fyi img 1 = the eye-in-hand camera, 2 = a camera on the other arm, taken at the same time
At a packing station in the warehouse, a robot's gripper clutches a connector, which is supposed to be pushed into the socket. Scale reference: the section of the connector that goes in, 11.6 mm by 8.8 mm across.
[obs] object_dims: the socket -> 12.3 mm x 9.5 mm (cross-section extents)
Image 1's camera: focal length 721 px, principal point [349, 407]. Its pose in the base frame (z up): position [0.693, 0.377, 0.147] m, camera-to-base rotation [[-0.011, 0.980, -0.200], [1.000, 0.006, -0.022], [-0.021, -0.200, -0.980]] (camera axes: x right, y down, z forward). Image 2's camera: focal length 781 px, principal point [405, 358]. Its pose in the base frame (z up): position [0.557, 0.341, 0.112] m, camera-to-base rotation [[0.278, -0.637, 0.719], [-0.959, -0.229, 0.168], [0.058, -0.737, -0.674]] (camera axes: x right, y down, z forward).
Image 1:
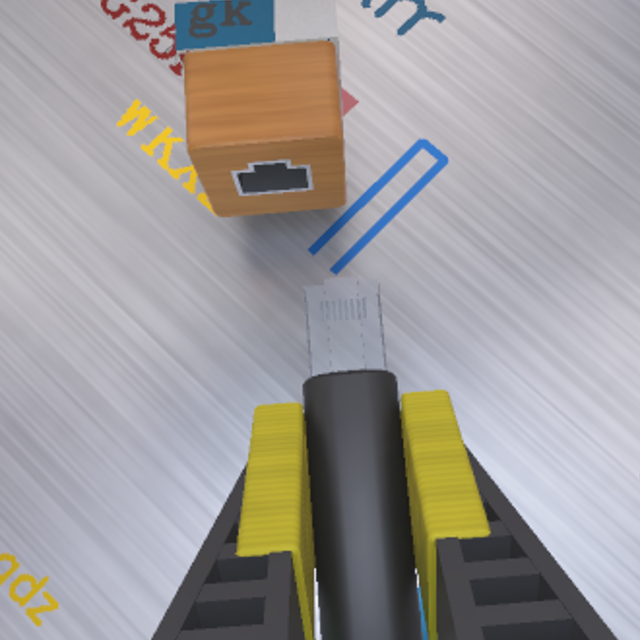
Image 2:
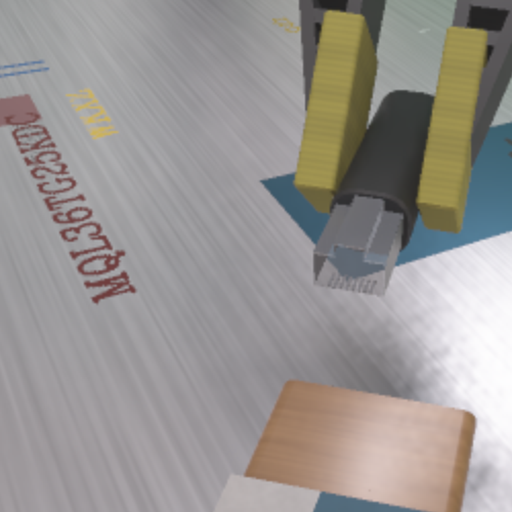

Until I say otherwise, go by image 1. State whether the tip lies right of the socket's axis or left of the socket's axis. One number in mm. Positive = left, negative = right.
-10.1
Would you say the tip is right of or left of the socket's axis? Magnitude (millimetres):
Right, 10.1 mm
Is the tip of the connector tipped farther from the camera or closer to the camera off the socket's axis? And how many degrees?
Farther, 0.3 degrees
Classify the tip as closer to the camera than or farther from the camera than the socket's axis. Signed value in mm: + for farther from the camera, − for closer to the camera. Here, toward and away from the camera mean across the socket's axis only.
-11.6
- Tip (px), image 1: [341, 289]
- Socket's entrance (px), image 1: [273, 180]
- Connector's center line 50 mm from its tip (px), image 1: [369, 613]
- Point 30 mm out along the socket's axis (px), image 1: [283, 338]
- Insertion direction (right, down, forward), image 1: [-0.08, -0.98, 0.20]
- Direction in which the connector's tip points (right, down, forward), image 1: [-0.08, -0.97, 0.21]
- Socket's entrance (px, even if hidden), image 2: [376, 456]
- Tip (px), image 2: [348, 275]
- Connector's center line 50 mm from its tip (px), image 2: [406, 133]
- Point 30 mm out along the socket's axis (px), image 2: [414, 324]
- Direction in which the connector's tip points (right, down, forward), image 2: [-0.19, 0.66, -0.73]
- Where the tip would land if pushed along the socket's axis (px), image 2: [301, 387]
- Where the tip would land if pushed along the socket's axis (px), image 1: [329, 141]
